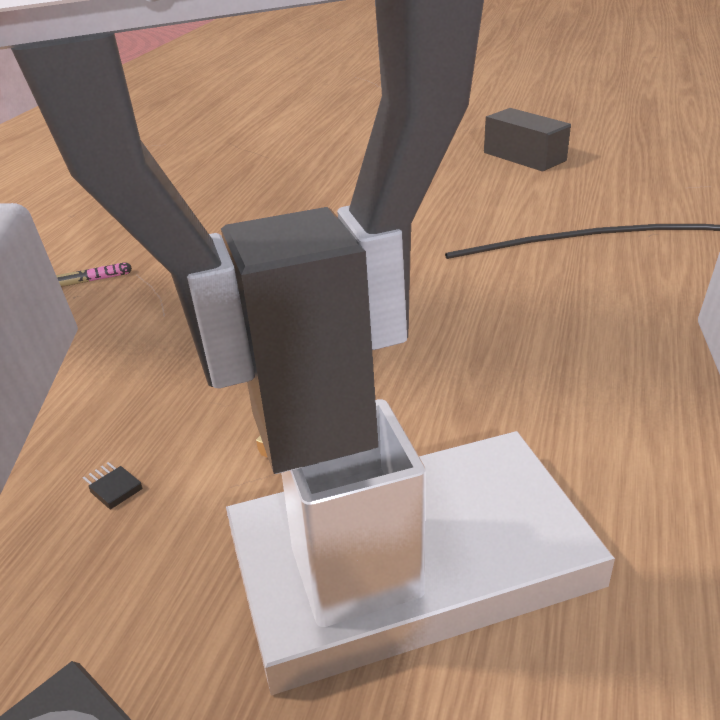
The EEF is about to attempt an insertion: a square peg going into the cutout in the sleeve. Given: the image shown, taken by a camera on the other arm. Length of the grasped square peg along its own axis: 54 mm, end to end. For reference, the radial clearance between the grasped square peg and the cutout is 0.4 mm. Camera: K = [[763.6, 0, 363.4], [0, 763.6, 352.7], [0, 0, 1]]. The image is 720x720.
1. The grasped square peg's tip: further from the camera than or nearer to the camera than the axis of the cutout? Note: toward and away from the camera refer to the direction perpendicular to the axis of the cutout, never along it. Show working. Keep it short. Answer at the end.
Tip at [313, 433], cutout at [347, 446]
Gap along the axis ≈ 8.0 mm
Pushed straight in, it lands at [315, 456]
Its miss has a component of 7.2 px nearer to the camera
Scale that way ≈ 2.6 px/mm
Offset = 7.2 / 2.6 = 2.8 mm
Answer: Nearer
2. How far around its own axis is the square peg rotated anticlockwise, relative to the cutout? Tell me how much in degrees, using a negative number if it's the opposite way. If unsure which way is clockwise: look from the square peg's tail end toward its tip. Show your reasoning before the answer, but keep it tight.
Across its tip, its midline runs from [267, 444] to [357, 422]
Matched to the cutout, that would run from [267, 444] to [357, 422]
So it's rolled about 0°
Answer: 0
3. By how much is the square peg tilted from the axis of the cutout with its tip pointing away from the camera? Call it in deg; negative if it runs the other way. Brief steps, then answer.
If it were straight, the square peg would be seen about 49° from end-on
It's seen about 53° from end-on
Its tail end leans 53 - 49 = 4° further from the camera, so its tip points nearer to the camera
Answer: -4
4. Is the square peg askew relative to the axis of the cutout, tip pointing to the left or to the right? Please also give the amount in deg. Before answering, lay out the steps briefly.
Tip at [313, 433]
50 mm back along its center line: [291, 251]
If it were straight, that would be at [295, 256]
The difference has a component of 3.9 px to the left
At about 4.65 px/mm, that's 3.9 / 4.65 = 0.8 mm
Its tail end leans asin(0.8 / 50) = 1° that way, so its tip points to the right
Answer: Right, 1°
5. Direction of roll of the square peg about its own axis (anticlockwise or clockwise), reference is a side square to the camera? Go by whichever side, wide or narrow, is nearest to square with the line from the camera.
Anticlockwise
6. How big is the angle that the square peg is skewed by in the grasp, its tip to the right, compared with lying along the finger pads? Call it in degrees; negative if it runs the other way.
-2
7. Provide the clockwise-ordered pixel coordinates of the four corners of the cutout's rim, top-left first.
[286, 427], [378, 405], [413, 467], [311, 494]
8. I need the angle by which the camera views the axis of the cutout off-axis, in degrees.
48°
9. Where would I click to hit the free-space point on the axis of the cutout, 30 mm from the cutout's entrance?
[341, 352]
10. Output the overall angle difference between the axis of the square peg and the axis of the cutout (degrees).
3°
